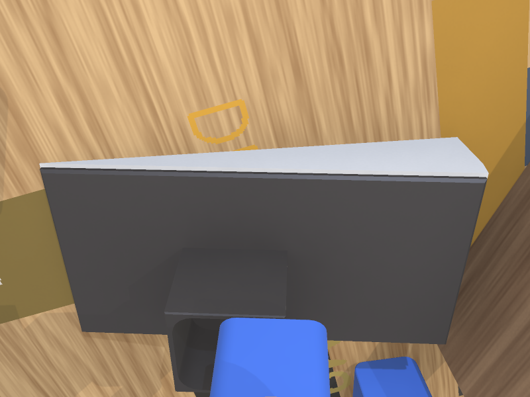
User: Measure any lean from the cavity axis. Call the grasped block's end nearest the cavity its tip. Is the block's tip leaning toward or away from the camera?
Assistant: It's leaning toward the camera.

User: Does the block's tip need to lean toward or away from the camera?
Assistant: It needs to lean away from the camera.

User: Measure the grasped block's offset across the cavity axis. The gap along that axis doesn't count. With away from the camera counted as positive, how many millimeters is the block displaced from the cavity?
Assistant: -14.9 mm

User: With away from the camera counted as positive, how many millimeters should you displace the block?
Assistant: 14.9 mm

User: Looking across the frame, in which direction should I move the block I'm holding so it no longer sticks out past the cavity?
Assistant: To the left.
